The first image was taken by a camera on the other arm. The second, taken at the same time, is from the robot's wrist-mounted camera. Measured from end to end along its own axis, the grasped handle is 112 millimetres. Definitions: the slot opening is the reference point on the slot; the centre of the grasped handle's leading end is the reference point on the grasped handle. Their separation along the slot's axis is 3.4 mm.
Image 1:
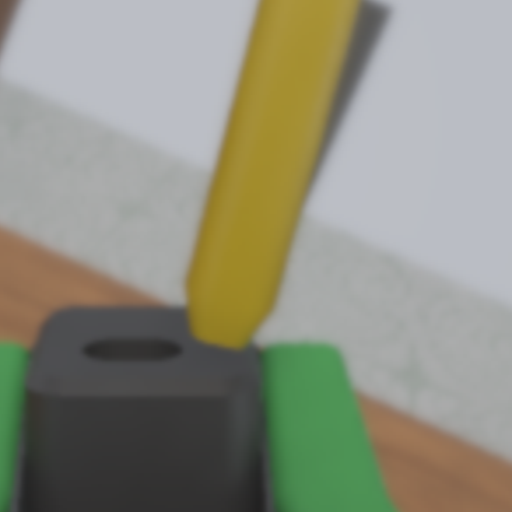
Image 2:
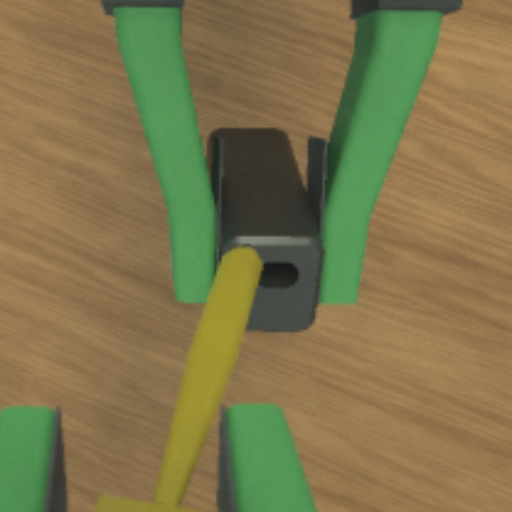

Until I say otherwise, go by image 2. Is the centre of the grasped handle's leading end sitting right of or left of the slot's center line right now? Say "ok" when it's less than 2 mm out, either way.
Left
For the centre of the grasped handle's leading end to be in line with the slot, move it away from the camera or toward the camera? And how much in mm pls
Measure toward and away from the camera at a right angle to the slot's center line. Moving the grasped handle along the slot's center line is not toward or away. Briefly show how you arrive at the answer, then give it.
Image 2: leading end at [244, 254], slot at [277, 275]
Image 1: leading end at [218, 338], slot at [132, 349]
Let g be the gap along the axis, d the offset away from image 2's camera, and s the offset to the right in image 2
s ≈ -5.7 mm
In image 2 it looks -5.6 mm out along the axis: 0.55 g + 0.84 d + 0.02 s = -5.6
In image 1 it looks 0.9 mm out along the axis: 0.95 g + 0.31 d - 0.07 s = 0.9
Solving: g = 3.4 mm, d = -8.7 mm
=> Away, 8.7 mm
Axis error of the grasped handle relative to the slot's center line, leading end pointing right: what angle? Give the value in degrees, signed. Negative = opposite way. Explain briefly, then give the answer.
Leading end at [244, 254]
50 mm back along its center line: [197, 403]
If it were straight, that would be at [273, 415]
The difference has a component of 71.5 px left
At about 6.23 px/mm, that's 71.5 / 6.23 = 11.5 mm
Its tail end leans asin(11.5 / 50) = 13° that way, so its leading end points right
=> 13
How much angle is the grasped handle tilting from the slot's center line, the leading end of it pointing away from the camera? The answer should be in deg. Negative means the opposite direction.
5
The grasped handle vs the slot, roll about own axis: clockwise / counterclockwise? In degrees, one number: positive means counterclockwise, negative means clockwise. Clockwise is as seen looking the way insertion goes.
2
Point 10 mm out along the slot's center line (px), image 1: [132, 245]
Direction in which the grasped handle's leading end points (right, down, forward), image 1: [-0.24, 0.96, 0.17]
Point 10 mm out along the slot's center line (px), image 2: [282, 301]
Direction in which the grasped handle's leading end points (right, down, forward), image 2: [0.25, -0.50, 0.83]
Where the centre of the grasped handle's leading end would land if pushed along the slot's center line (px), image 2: [243, 245]
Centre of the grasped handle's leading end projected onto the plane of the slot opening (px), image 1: [217, 376]
